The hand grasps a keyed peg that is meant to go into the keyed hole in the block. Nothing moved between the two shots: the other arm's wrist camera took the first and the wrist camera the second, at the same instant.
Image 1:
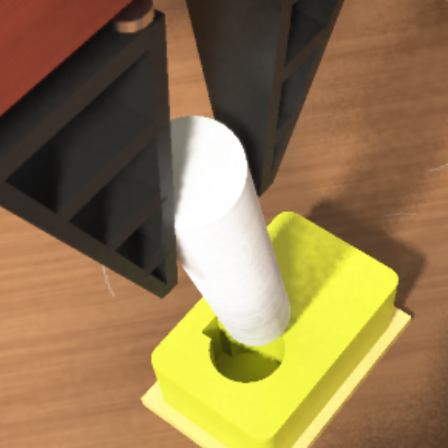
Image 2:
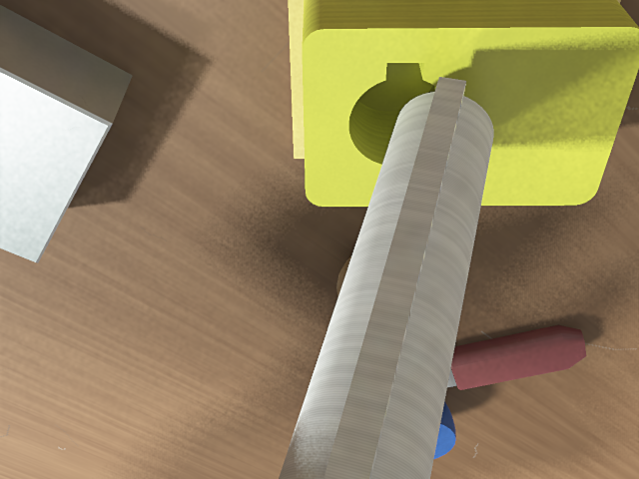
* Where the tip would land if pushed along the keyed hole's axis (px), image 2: (439, 113)

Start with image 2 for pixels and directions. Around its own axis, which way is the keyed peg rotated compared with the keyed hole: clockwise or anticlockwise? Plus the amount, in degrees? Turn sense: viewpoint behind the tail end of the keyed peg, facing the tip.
0°

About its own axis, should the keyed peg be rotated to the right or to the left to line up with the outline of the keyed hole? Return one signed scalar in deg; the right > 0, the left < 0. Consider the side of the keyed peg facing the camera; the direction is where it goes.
0

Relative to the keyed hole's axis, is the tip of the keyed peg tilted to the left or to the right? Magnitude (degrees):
18° right
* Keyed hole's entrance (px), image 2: (400, 123)
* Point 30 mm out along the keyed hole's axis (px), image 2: (417, 224)
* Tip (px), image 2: (444, 131)
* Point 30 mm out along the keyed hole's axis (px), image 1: (240, 287)
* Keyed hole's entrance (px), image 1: (247, 348)

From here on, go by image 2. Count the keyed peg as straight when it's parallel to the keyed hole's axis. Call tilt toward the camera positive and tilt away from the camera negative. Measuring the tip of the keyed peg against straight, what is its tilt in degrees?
+3°

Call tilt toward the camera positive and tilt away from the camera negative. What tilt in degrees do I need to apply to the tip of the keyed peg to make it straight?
-3°
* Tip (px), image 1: (256, 312)
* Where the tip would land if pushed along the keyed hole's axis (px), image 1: (257, 324)
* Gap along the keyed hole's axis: 6.4 mm
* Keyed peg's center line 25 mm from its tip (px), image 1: (244, 288)

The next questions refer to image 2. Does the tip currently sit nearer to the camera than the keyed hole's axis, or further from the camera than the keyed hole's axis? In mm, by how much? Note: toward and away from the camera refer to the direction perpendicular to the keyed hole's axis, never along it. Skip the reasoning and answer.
0.3 mm nearer
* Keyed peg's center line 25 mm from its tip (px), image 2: (418, 230)

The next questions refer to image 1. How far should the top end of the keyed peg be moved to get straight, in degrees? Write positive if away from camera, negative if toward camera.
+17°

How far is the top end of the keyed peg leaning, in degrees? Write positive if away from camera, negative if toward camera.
-17°
